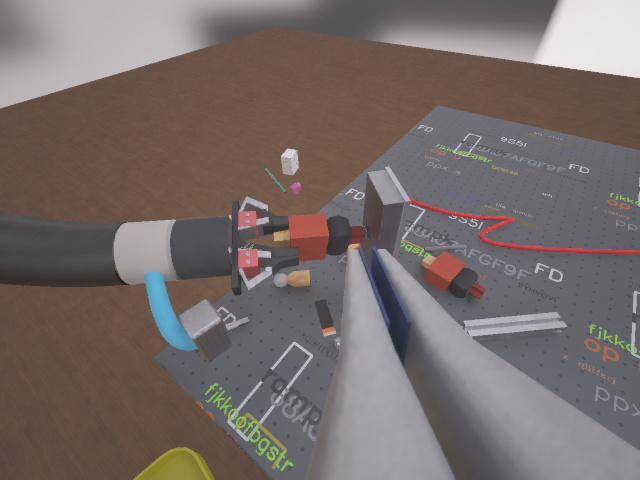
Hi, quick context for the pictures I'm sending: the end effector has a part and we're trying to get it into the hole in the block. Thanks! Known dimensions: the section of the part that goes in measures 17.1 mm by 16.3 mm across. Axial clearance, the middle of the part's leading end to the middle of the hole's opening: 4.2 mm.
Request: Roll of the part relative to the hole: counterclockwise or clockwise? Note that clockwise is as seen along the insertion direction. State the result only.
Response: clockwise
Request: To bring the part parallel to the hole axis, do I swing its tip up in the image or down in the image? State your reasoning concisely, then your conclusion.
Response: Tip at (363, 234)
50 mm back along its center line: (313, 238)
If it were straight, that would be at (313, 241)
The difference has a component of 3.6 px up in the image
At about 1.03 px/mm, that's 3.6 / 1.03 = 3.5 mm
Its back end leans asin(3.5 / 50) = 4° that way, so its tip points down in the image
Answer: up
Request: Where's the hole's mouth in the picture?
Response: (367, 230)
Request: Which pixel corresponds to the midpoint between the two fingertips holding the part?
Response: (296, 240)
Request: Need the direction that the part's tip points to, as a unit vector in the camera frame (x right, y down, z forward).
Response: [0.99, -0.08, 0.14]
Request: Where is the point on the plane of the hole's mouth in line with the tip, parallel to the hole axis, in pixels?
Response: (367, 233)
